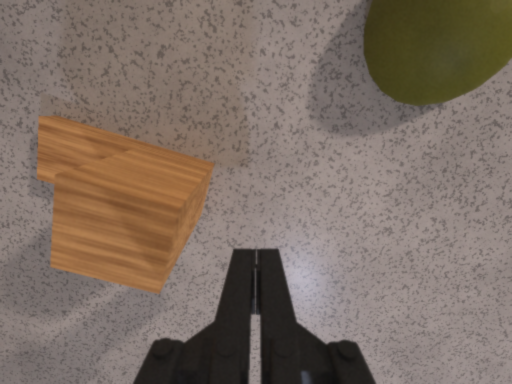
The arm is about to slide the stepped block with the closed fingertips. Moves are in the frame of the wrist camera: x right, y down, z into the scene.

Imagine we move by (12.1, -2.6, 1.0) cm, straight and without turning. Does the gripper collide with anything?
No
